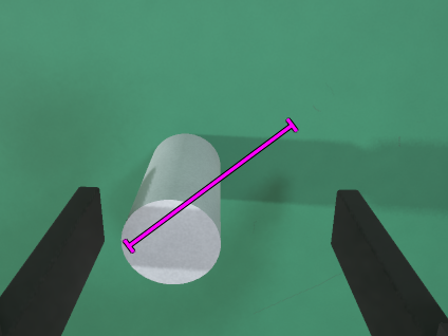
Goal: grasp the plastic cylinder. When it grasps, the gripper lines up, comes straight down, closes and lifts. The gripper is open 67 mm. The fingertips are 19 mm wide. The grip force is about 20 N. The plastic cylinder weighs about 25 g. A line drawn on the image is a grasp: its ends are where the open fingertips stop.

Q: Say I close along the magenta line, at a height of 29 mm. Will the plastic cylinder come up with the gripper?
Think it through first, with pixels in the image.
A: Open fingertips: (128, 246) and (292, 125)
Way in: clear.
The fingers overlap it by 20 mm from their tips.
Width at the pads: 26 mm
Once gripped, the pads press on it head-on.
Weight: about 25 g
Center of mass: (179, 197), 1 mm horizontally from the middle of where it's gripped
The pads can hold that.
Answer: Yes.
